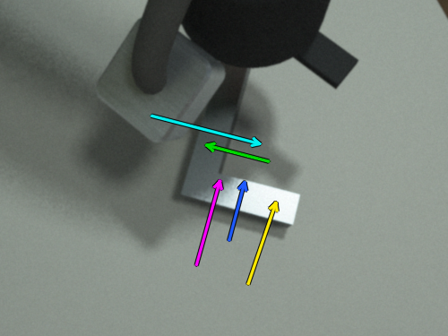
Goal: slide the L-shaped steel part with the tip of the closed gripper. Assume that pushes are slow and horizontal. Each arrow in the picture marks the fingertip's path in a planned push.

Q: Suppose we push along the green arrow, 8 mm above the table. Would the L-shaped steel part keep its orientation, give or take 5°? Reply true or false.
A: true
